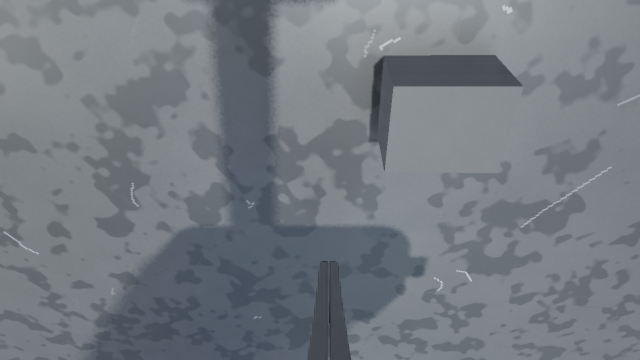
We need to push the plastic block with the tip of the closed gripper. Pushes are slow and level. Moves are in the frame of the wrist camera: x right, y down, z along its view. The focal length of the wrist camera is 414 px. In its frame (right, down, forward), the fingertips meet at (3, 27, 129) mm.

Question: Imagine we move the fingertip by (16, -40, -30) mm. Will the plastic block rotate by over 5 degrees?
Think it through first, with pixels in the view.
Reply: The push goes from (328, 267) to (399, 126).
In the view, it goes mostly up.
The center of mass is at (440, 113). Projected to the push's height, it's at (444, 123).
The push's line passes left of the center of mass.
Pushing up, left of the center of mass, turns it clockwise.
Answer: Yes.

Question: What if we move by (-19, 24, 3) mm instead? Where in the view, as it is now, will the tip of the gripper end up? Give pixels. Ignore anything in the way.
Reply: (267, 340)

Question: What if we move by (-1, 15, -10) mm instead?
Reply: (324, 325)
